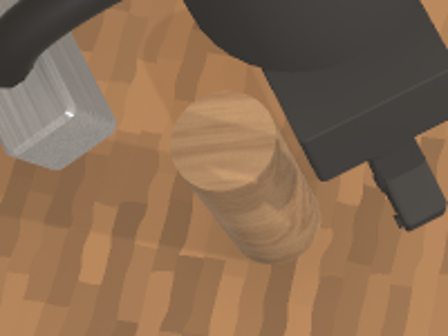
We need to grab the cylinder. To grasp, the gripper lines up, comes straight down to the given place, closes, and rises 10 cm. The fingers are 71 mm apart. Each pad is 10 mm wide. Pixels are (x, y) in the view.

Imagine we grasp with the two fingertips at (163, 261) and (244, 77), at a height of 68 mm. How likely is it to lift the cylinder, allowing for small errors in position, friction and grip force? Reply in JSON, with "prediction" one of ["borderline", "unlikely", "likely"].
{"prediction": "borderline"}
